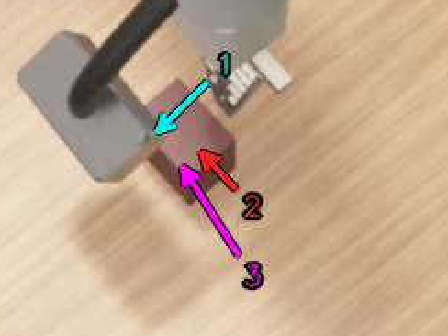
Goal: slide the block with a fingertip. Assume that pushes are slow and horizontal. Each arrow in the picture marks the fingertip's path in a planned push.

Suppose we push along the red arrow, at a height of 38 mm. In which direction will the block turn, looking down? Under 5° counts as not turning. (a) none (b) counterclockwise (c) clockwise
a
